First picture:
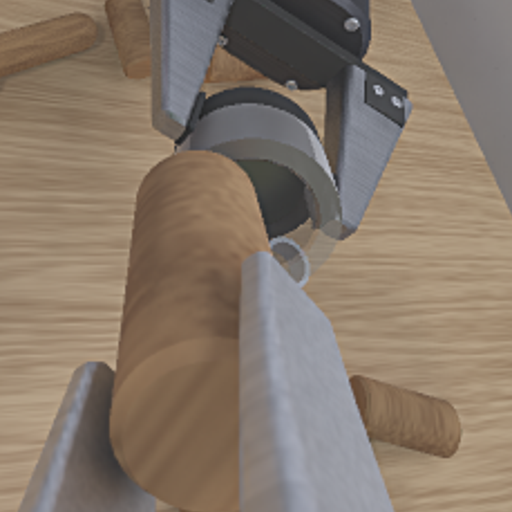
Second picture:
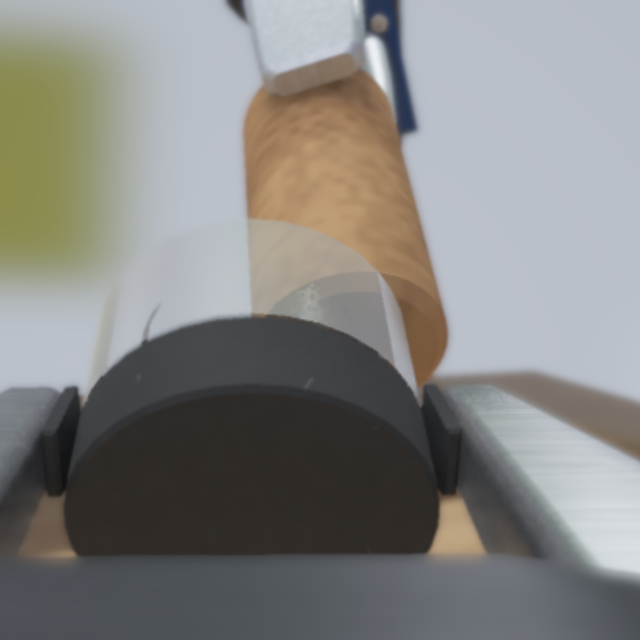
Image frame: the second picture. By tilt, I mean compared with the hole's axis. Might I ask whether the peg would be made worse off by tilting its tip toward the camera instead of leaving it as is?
No
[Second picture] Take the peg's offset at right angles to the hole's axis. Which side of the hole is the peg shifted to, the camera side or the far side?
The far side, 4.1 mm.
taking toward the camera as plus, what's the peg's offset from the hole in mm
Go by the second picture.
-4.1 mm
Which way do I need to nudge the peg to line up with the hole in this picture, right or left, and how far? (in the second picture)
Left, 15.0 mm
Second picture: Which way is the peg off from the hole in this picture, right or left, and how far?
Right, 15.0 mm
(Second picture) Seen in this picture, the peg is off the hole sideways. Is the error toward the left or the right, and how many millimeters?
Toward the right, 15.0 mm
